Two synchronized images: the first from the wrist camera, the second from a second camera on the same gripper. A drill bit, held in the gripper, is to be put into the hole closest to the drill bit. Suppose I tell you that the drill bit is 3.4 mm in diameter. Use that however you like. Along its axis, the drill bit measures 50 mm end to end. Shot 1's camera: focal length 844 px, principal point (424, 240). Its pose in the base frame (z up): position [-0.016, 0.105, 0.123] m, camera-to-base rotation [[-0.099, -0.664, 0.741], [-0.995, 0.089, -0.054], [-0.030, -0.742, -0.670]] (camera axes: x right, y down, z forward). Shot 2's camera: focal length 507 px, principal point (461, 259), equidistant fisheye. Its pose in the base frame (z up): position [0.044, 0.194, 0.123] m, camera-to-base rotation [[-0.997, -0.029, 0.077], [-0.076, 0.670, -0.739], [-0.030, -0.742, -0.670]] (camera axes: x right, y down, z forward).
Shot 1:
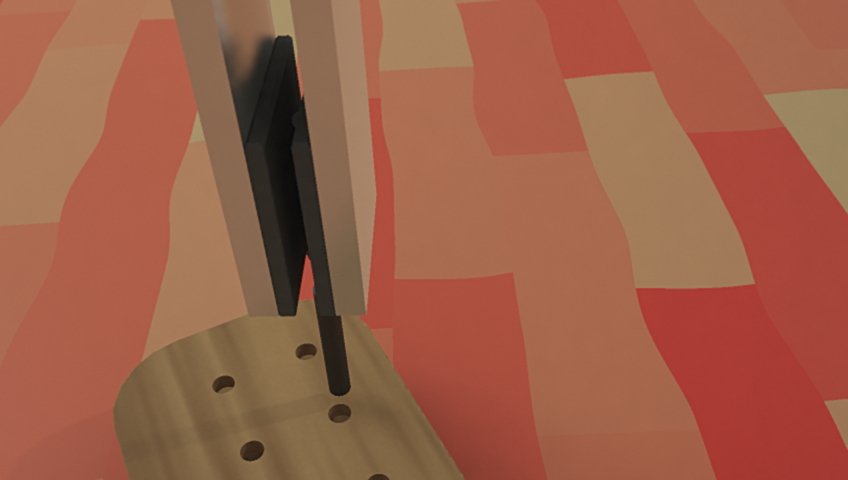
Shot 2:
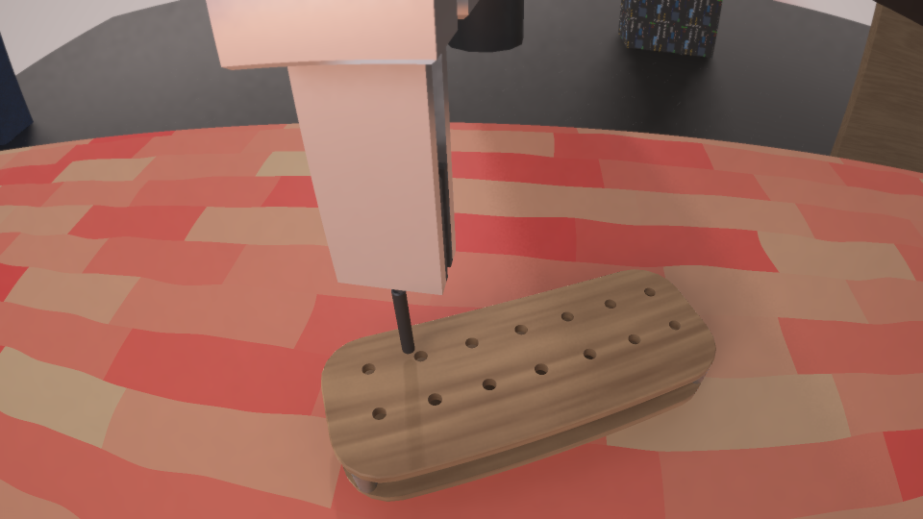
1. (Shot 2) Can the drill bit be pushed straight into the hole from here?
Not yet. Shift the drill bit 2.9 mm right and 1.2 mm toward the camera. Then guide it straight in.

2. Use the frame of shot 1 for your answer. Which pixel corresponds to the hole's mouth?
(339, 413)

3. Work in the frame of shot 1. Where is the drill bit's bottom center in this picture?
(340, 388)

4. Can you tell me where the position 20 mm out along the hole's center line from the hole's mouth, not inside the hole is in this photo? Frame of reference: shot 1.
(325, 326)

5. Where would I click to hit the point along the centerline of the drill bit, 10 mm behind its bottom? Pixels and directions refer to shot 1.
(333, 346)

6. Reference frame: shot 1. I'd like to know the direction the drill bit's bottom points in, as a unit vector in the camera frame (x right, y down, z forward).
[0.03, 0.74, 0.67]

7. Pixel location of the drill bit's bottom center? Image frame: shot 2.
(408, 349)

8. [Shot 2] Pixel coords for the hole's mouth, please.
(420, 356)

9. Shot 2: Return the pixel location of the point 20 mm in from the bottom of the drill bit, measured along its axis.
(399, 297)

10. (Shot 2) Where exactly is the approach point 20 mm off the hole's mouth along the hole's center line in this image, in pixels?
(413, 305)

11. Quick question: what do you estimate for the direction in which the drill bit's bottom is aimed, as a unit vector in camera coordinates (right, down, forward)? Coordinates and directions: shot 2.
[0.03, 0.74, 0.67]

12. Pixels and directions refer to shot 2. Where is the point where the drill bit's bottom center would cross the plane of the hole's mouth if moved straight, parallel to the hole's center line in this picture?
(409, 354)

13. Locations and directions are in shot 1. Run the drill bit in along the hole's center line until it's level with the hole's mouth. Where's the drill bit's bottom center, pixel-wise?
(341, 397)
